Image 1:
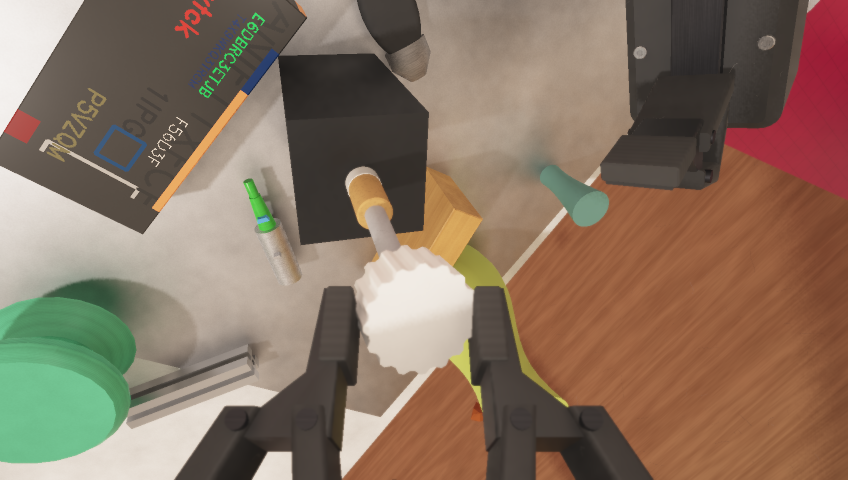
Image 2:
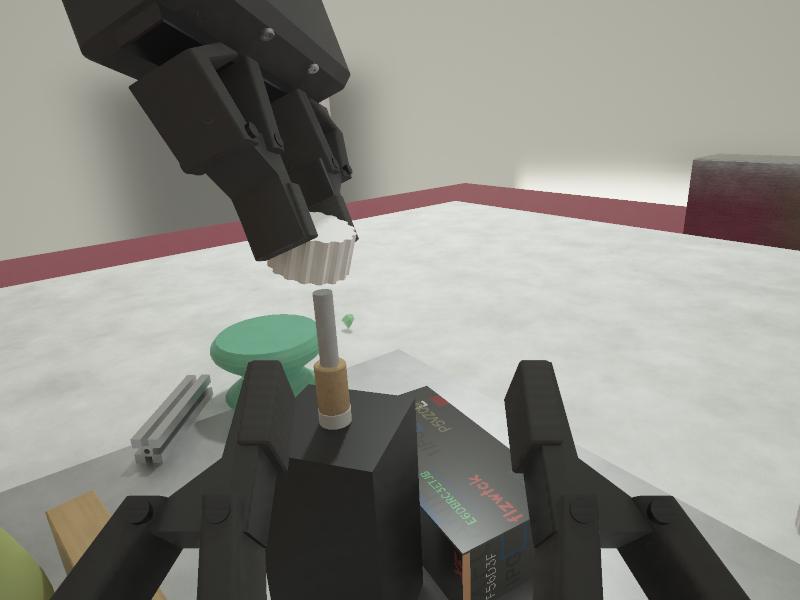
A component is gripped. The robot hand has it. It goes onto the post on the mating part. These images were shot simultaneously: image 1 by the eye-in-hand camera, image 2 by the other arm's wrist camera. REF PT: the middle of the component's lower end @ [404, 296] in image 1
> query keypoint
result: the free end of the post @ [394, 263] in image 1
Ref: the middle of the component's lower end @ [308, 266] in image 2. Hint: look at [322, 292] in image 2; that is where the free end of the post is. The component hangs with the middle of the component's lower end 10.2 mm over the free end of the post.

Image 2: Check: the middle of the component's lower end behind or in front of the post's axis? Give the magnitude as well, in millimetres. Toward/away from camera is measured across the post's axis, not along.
2 mm behind
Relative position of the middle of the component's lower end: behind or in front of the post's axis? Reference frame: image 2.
behind
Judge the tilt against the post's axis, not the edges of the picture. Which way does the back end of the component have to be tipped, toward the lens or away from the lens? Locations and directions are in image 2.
Away from the lens
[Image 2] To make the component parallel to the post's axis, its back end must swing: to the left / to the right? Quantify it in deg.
13.4° left
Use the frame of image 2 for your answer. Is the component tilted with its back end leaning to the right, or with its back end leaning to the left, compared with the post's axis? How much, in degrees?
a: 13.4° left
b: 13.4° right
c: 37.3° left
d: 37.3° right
b
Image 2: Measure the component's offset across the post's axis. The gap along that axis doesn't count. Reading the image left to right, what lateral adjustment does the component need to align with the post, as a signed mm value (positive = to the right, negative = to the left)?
+4 mm
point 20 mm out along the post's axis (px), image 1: [412, 307]
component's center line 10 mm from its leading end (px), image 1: [415, 310]
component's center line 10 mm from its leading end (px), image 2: [312, 241]
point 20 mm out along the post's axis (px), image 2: [317, 240]
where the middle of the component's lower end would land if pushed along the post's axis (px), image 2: [311, 292]
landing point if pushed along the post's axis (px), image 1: [396, 275]
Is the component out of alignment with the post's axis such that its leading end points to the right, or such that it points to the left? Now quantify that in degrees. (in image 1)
6.8° left
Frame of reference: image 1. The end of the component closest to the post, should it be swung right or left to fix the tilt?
It should be swung right.
